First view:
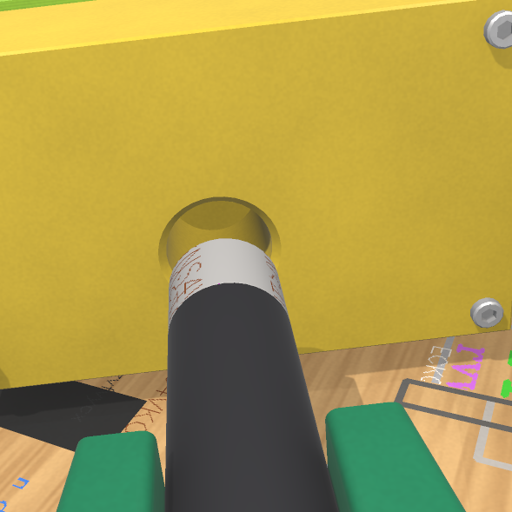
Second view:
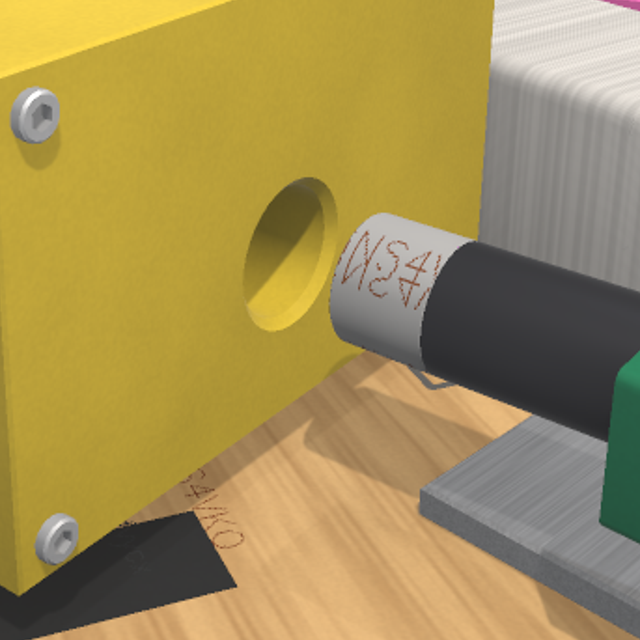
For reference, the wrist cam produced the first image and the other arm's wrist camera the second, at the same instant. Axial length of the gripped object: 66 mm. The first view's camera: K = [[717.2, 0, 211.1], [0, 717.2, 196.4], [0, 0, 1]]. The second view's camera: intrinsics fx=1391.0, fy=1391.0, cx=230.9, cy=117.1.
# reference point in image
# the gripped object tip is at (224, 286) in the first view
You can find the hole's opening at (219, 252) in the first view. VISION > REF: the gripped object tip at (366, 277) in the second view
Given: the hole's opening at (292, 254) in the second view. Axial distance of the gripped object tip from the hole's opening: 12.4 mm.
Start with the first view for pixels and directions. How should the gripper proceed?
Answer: It's lined up and straight, so guide it straight in.
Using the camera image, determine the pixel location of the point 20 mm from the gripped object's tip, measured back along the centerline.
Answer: (232, 360)
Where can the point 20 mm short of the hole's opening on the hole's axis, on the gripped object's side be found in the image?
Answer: (227, 313)
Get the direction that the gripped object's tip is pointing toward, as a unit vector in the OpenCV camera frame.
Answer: [-0.04, -0.41, 0.91]
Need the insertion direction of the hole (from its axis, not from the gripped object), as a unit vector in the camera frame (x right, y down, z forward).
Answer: [-0.05, -0.40, 0.91]
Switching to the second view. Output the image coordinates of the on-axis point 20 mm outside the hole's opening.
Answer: (414, 296)
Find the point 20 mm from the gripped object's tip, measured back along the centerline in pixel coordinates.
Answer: (498, 323)
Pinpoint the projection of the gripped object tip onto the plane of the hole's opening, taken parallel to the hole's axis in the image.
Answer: (292, 251)
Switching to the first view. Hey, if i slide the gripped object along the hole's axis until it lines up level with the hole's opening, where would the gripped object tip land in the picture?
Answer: (219, 251)
